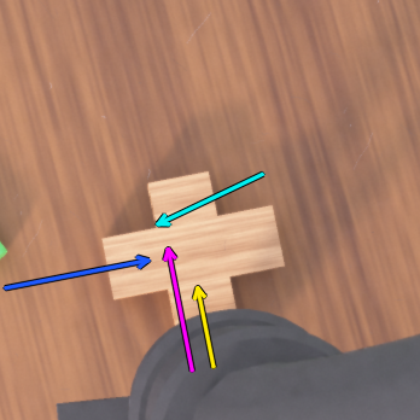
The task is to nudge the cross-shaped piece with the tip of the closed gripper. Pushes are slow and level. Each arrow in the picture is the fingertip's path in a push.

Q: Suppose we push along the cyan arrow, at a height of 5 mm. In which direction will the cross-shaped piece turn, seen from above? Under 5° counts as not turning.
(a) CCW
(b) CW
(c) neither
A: a
